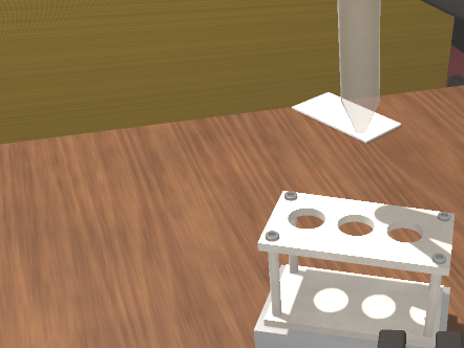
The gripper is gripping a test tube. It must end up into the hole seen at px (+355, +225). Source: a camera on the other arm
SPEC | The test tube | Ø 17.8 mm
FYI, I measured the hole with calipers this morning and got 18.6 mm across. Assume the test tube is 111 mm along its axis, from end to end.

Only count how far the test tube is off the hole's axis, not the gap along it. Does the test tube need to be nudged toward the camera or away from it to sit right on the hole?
Toward it
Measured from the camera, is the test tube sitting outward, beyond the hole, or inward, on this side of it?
Outward
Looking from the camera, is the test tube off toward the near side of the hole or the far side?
Far side
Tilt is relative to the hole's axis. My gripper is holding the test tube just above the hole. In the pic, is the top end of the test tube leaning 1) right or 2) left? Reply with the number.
2
